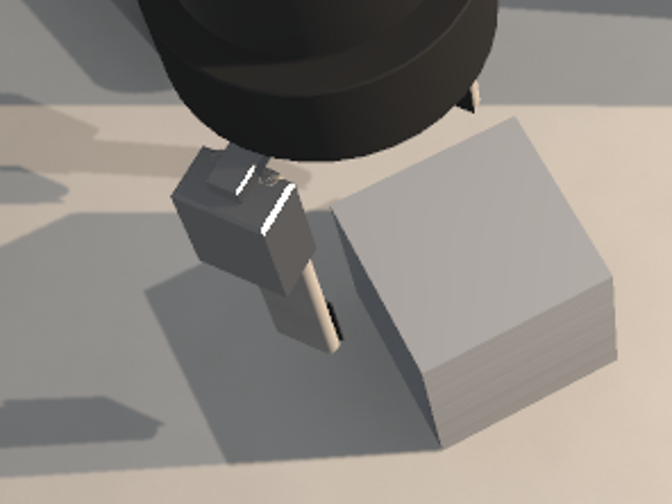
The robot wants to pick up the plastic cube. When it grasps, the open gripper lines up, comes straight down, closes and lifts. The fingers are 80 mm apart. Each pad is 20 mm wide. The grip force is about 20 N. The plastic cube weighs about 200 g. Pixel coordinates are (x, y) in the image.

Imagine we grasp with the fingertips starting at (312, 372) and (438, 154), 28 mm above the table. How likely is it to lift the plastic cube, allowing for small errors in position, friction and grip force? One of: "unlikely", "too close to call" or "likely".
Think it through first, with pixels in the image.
Way in: clear.
The fingers overlap it by 33 mm from their tips.
They meet a corner or a slope.
That's too steep for friction to hold.
Answer: unlikely
